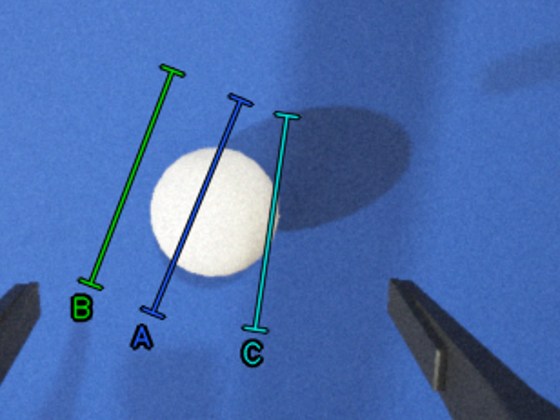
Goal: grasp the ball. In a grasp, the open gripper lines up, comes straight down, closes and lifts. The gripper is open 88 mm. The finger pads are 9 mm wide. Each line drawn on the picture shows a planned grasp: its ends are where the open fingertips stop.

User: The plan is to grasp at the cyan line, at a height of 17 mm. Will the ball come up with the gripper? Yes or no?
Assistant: No
